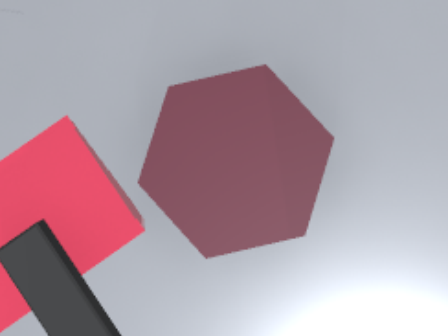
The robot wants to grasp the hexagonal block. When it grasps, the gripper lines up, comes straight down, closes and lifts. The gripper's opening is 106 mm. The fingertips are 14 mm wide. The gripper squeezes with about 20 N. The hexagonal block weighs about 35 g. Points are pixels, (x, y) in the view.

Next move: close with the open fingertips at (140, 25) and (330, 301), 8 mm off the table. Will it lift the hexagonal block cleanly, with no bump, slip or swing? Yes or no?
Yes
